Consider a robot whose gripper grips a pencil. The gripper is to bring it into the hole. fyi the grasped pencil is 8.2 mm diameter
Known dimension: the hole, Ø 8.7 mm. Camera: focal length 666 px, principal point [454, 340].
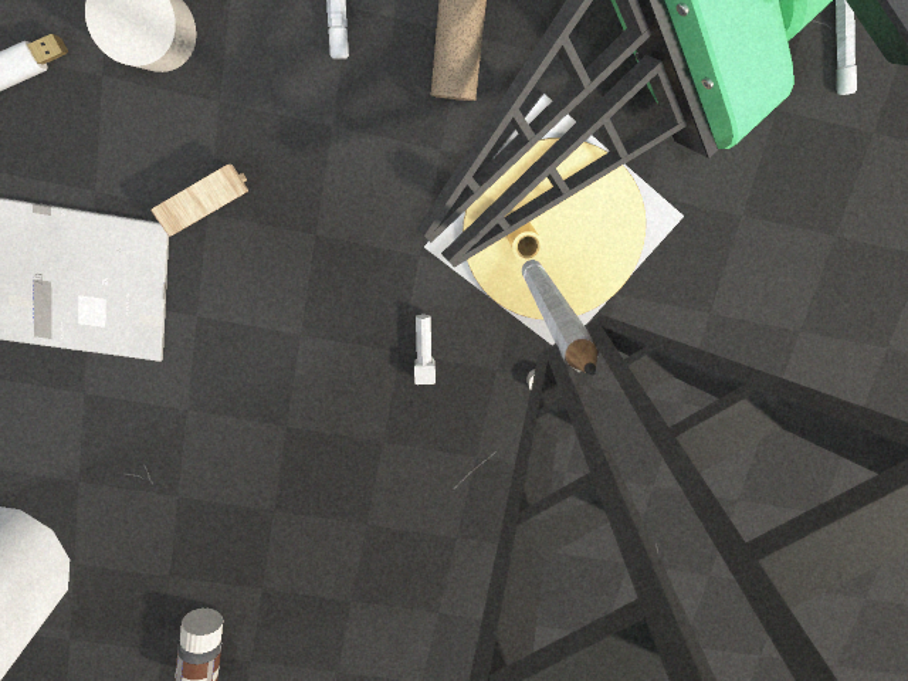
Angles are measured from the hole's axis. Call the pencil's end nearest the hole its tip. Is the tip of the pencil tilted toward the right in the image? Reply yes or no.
yes
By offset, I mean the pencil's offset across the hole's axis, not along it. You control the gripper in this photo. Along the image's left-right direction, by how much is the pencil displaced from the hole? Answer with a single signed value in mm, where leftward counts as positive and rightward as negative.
+2.4 mm
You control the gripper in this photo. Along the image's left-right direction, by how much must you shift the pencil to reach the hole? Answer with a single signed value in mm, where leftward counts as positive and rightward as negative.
-2.4 mm
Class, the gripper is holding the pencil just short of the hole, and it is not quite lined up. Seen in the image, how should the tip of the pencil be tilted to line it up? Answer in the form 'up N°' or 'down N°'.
up 5°
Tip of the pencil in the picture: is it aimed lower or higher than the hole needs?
lower
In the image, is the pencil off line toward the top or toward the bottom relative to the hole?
Toward the bottom
